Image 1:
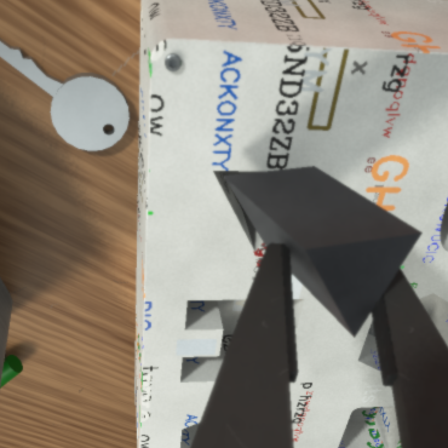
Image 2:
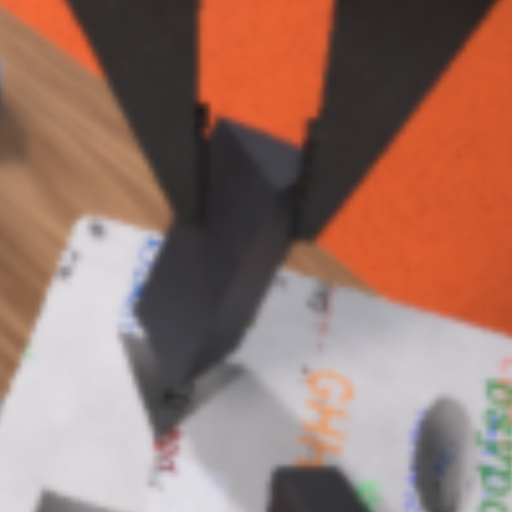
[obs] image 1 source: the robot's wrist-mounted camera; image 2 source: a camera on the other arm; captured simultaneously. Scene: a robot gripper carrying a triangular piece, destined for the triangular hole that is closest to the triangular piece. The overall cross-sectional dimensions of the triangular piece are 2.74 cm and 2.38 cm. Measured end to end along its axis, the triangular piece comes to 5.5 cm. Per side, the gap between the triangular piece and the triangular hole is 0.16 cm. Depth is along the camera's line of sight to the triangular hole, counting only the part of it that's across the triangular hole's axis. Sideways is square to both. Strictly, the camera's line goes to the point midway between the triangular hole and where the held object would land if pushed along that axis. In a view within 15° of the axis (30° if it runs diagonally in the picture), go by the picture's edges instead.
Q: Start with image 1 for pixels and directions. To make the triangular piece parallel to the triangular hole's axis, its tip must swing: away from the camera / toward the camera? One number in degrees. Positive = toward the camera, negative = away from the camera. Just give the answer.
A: 9
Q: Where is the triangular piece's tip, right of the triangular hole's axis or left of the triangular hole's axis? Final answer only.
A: right
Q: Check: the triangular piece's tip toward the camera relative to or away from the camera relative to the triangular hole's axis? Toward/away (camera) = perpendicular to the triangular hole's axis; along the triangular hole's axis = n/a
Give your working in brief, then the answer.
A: Image 1: tip at [269, 198], triangular hole at [263, 200]
Image 2: tip at [181, 350], triangular hole at [174, 379]
Let g be the gap along the axis, d the offset away from image 1's camera, and s the offset to the right in image 1
s ≈ 1.6 mm
In image 1 it looks -0.1 mm out along the axis: 0.56 g + 0.83 d - 0.01 s = -0.1
In image 2 it looks 6.8 mm out along the axis: 0.63 g - 0.7 d + 0.35 s = 6.8
Solving: g = 5.6 mm, d = -3.9 mm
So: toward
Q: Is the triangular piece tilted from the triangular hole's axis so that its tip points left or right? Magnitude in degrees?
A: left, 13°
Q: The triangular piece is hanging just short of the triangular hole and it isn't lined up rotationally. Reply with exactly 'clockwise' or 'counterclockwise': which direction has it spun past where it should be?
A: counterclockwise
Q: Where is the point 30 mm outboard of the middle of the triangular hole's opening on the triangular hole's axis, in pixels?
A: [285, 260]
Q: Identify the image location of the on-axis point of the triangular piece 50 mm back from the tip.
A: [350, 266]
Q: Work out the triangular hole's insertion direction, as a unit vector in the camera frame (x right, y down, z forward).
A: [-0.13, -0.68, 0.72]
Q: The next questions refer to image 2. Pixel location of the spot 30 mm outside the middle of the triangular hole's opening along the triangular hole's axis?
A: [200, 293]
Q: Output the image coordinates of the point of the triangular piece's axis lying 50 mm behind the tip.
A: [268, 173]
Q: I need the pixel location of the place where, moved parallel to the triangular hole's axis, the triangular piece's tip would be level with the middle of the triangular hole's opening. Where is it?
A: [177, 365]
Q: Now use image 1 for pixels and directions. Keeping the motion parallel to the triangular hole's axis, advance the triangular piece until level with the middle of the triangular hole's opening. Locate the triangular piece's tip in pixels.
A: [265, 187]
